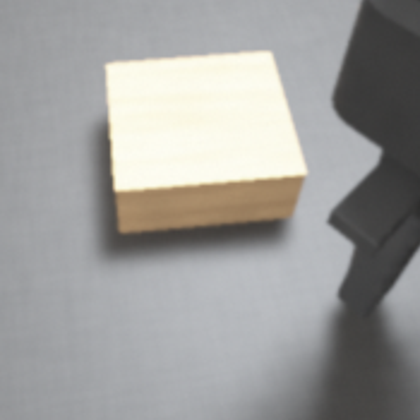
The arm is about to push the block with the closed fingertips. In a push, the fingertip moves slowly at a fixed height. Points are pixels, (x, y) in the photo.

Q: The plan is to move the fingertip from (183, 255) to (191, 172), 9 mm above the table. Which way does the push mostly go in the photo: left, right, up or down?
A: up

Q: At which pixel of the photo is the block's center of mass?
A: (197, 139)

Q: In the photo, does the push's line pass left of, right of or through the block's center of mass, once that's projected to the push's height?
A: Through it

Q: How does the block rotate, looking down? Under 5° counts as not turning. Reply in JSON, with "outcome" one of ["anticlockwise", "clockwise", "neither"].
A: {"outcome": "neither"}
